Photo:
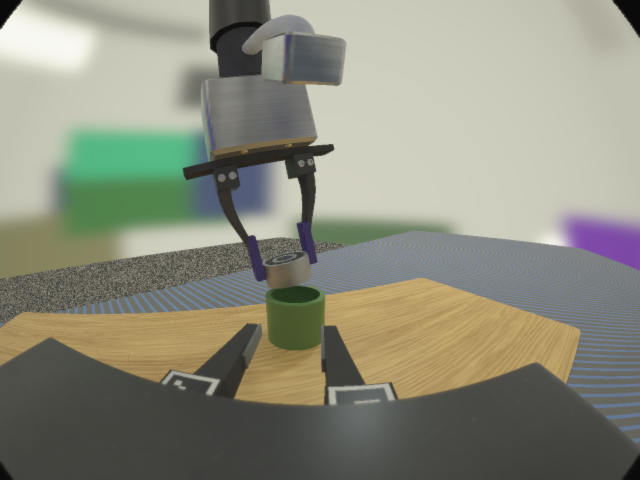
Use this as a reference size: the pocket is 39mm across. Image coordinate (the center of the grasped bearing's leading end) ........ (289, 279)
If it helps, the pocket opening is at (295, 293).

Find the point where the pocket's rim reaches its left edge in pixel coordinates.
(270, 293)
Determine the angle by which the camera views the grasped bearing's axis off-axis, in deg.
72 degrees
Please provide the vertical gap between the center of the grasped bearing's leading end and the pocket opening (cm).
0.78 cm
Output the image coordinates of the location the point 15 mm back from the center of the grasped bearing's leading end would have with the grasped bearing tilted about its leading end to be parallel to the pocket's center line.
(289, 261)
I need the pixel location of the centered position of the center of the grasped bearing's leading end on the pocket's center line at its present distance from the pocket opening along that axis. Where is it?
(295, 284)
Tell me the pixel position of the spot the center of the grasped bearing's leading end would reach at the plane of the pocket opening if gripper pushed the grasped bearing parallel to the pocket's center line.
(289, 287)
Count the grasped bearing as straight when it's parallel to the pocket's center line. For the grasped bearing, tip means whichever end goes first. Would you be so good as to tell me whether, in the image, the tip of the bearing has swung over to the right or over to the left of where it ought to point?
It has swung 13° over to the right.
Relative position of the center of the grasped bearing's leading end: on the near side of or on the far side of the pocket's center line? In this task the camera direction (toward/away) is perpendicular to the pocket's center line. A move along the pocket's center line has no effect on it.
Far side
